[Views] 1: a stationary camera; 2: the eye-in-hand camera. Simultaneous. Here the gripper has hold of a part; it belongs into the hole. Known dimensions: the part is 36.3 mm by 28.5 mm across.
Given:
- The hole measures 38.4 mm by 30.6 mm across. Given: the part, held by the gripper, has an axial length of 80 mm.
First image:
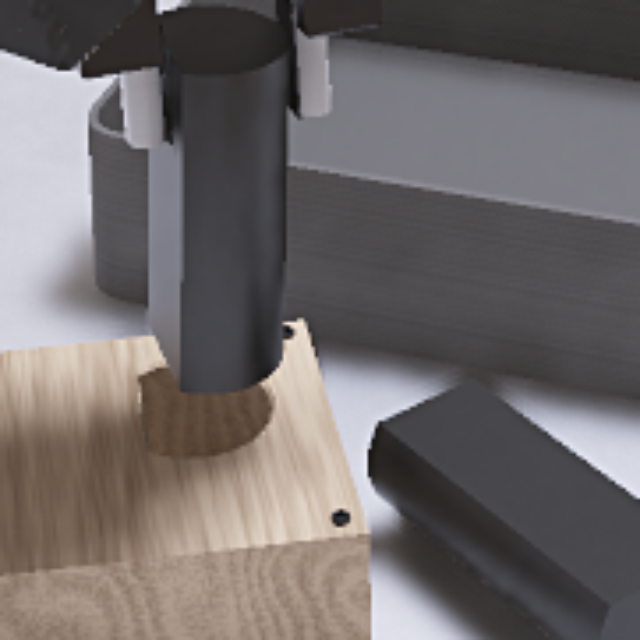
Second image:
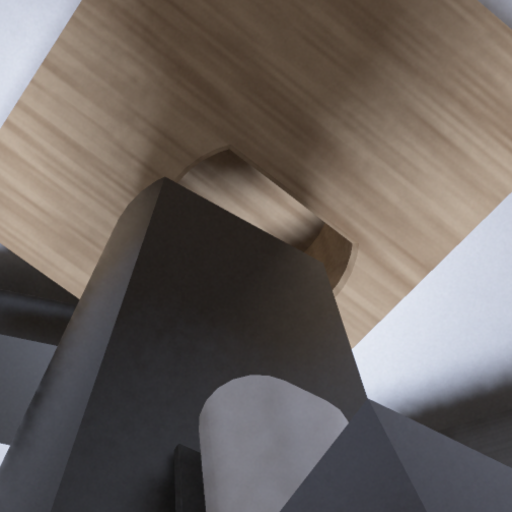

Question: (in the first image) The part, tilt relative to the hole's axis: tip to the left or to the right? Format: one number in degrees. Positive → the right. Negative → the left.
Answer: -2
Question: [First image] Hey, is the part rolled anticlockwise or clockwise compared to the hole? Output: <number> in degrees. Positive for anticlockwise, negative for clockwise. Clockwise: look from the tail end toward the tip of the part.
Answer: 8
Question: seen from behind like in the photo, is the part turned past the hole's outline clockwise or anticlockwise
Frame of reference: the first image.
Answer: anticlockwise
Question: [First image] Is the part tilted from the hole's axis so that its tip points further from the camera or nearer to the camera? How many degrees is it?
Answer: nearer, 1°
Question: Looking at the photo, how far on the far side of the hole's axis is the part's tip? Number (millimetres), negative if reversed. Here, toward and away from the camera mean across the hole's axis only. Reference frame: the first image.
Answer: -7
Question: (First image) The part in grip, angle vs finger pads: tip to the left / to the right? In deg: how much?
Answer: left, 4°
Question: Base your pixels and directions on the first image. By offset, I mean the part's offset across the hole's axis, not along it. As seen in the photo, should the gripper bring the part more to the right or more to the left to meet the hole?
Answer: It should bring it more to the left.
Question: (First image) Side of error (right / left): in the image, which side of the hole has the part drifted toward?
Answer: Right
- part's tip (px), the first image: (206, 350)
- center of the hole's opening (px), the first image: (191, 405)
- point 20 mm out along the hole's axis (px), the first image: (189, 333)
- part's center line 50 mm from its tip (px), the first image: (208, 158)
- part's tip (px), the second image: (213, 270)
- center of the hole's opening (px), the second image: (254, 242)
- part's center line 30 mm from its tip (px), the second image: (207, 372)
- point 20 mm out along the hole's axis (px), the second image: (259, 283)
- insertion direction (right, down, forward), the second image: [0.11, -0.33, 0.94]
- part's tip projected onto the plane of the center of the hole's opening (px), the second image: (215, 231)
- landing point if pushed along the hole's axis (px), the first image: (208, 423)
